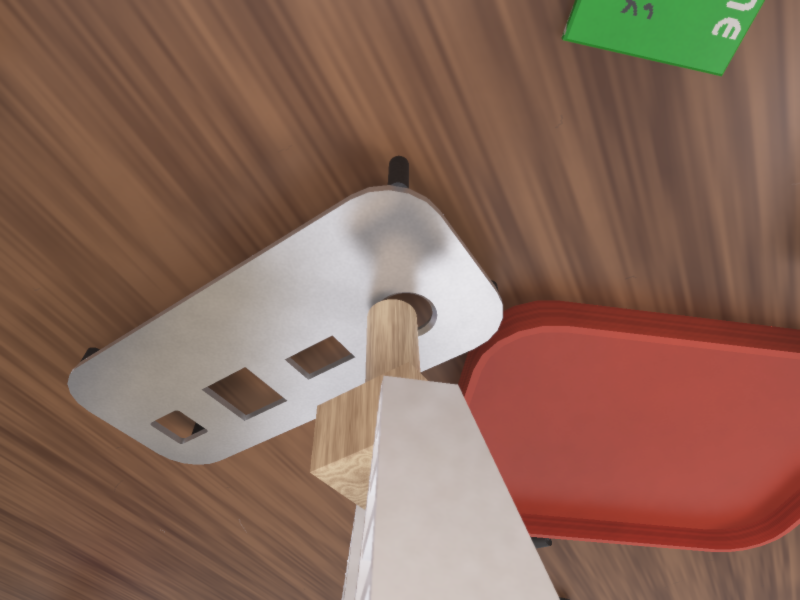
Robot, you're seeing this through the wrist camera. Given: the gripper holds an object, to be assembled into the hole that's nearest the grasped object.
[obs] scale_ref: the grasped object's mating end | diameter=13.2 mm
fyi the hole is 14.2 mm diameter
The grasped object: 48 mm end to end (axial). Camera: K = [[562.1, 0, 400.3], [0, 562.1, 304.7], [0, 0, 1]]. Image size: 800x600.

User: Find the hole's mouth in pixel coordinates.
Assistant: (406, 316)
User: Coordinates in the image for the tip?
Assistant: (391, 318)
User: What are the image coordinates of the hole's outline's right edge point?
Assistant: (432, 316)
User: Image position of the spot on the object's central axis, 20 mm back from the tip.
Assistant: (393, 374)
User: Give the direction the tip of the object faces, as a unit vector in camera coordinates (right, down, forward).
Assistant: [-0.03, -0.66, 0.75]
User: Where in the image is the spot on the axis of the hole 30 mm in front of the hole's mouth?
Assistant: (405, 404)
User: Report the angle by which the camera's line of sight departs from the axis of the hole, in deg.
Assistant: 42.2°
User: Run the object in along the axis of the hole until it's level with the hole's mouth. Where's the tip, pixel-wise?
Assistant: (392, 313)
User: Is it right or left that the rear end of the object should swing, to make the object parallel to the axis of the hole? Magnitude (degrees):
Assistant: Left, 2.2°
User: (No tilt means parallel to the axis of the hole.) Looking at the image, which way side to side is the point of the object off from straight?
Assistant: Left
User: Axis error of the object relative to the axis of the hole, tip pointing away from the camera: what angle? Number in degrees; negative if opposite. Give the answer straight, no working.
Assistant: -0.2
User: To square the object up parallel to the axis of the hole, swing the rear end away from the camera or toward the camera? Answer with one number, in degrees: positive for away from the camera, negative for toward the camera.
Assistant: -0.2
